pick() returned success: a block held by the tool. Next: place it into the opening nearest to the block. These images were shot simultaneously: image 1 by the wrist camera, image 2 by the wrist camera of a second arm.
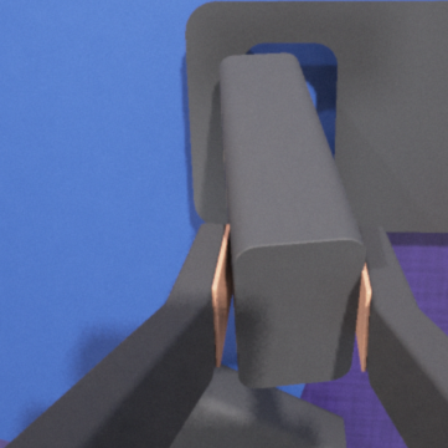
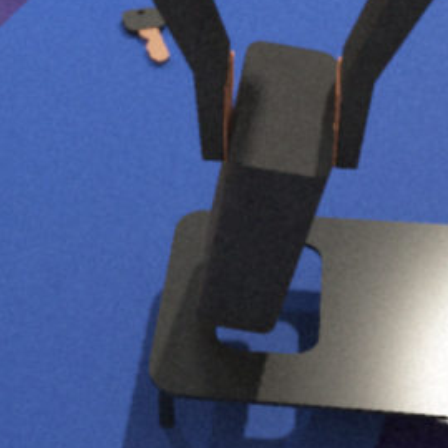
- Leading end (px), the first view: [259, 114]
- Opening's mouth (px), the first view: [289, 116]
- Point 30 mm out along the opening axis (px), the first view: [288, 150]
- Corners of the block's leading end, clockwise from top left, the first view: [218, 55], [299, 51], [295, 165], [224, 170]
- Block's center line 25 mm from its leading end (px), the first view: [268, 160]
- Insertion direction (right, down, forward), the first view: [0.05, -0.31, 0.95]
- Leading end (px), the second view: [241, 270]
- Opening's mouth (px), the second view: [271, 292]
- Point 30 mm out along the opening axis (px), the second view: [274, 221]
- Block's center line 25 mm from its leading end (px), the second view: [253, 225]
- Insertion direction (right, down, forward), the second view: [0.01, 0.77, 0.64]
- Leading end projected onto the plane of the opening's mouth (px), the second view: [241, 284]
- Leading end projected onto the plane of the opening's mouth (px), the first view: [260, 108]

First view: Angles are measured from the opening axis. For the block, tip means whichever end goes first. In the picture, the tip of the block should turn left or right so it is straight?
right

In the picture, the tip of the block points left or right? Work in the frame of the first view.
left

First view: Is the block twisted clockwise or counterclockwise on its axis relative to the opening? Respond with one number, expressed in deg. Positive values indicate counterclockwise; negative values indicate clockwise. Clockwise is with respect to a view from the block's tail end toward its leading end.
0

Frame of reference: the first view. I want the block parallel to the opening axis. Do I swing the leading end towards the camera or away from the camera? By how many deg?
12° away

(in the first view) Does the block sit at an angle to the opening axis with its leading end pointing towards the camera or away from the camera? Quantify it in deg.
12° towards

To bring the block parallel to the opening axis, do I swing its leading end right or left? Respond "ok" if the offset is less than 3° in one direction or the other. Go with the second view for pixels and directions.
Right
